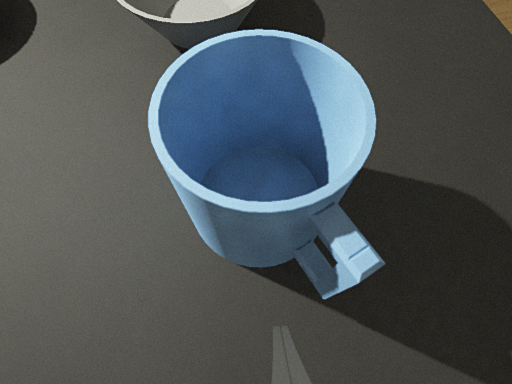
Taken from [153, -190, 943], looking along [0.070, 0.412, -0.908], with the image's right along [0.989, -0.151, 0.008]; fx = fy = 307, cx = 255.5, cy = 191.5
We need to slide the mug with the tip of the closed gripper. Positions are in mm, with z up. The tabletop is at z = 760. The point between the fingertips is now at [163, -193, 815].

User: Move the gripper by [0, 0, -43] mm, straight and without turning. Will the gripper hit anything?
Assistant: No.
